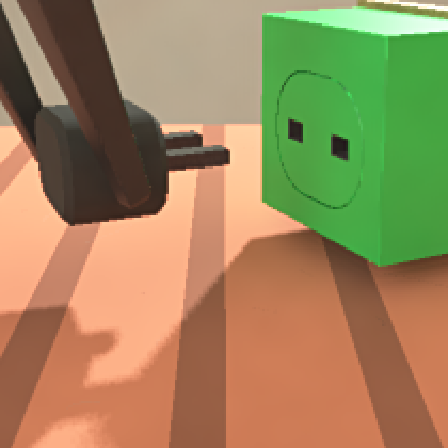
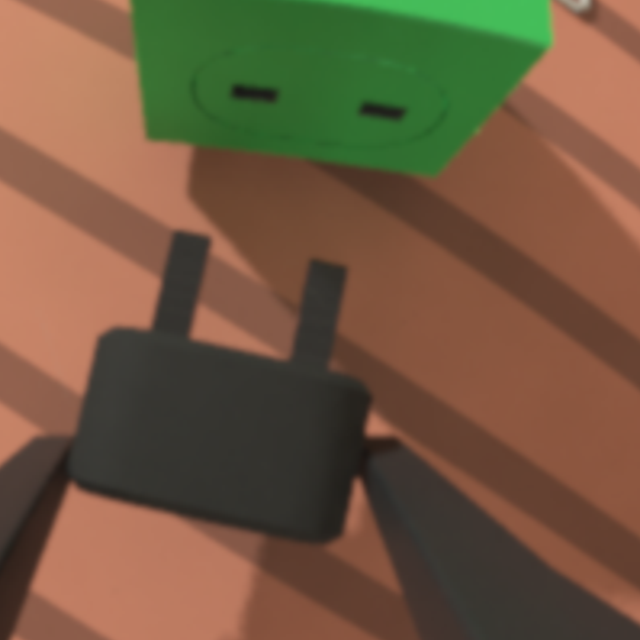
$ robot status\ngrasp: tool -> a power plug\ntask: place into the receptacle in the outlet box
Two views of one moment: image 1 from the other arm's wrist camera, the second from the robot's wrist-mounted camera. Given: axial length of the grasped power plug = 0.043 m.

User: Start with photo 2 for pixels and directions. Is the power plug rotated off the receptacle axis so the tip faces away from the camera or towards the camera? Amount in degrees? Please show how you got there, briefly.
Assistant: If it were straight, the power plug would be seen about 74° from end-on
It's seen about 75° from end-on
Its back end leans 75 - 74 = 1° away from the camera, so its tip points towards the camera
Final answer: 1° towards
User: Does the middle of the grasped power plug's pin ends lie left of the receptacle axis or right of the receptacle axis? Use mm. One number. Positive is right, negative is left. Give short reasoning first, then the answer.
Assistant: Tip at (261, 249), receptacle at (319, 102)
Gap along the axis ≈ 26.9 mm
Pushed straight in, it lands at (274, 98)
Its miss has a component of 44.9 px left
Scale that way ≈ 5.92 px/mm
Offset = 44.9 / 5.92 = 7.6 mm
Final answer: -7.6
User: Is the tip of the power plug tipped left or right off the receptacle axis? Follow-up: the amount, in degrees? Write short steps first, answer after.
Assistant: Tip at (261, 249)
30 mm back along its center line: (220, 434)
If it were straight, that would be at (243, 437)
The difference has a component of 23.1 px left
At about 6.46 px/mm, that's 23.1 / 6.46 = 3.6 mm
Its back end leans asin(3.6 / 30) = 7° that way, so its tip points right
Final answer: 7° right
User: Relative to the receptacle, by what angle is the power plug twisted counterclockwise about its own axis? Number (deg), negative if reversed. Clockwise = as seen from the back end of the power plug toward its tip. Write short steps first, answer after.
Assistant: Across its tip, its midline runs from (174, 230) to (347, 268)
Matched to the receptacle, that would run from (174, 229) to (346, 269)
So it's rolled about 2° counterclockwise
Final answer: +2
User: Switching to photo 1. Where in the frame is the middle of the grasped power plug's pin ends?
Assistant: (212, 146)
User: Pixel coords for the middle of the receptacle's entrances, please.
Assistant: (316, 138)
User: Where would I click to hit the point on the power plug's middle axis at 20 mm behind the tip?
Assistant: (138, 154)
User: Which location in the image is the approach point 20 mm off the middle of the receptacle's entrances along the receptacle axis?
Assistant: (249, 147)
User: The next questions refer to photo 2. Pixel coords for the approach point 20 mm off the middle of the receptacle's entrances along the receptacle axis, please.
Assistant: (311, 212)
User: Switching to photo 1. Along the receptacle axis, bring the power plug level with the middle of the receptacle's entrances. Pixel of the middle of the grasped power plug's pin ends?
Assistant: (301, 135)
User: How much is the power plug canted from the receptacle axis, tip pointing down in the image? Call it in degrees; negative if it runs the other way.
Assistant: +1
